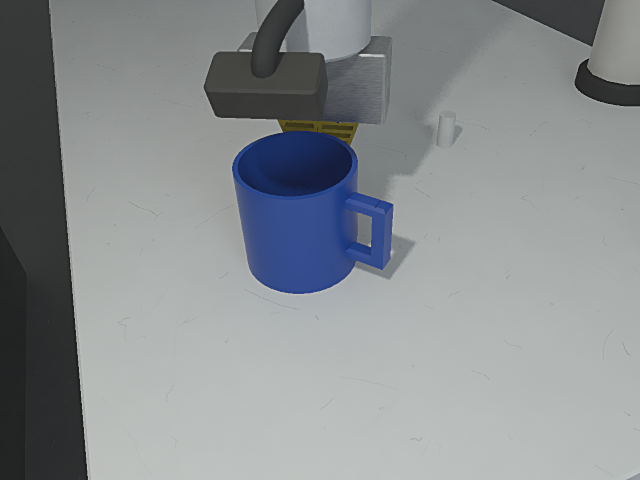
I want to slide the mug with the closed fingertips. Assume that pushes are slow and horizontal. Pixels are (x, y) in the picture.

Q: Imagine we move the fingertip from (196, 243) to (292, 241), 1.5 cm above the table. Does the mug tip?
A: No.
